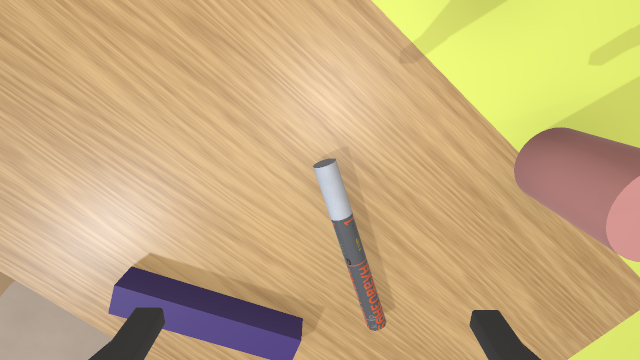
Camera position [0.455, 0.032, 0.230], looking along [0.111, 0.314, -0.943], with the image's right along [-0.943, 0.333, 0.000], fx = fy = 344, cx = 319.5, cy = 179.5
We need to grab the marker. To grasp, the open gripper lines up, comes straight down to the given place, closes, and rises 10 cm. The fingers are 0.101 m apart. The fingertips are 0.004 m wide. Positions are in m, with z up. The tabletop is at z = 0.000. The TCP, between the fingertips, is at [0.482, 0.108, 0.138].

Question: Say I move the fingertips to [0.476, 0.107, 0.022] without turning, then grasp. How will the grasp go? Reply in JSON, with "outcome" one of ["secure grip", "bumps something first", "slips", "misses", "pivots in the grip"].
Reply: {"outcome": "misses"}
